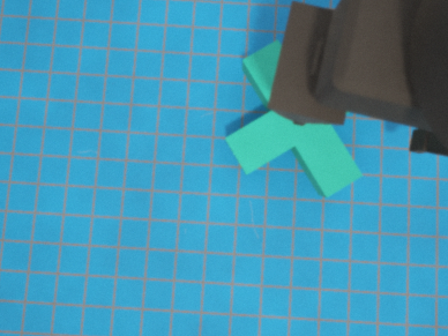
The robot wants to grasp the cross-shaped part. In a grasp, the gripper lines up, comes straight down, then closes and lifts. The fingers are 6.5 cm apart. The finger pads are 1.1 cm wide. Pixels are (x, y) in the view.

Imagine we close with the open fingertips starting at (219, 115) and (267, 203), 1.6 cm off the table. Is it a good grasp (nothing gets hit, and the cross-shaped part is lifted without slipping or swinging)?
Yes.
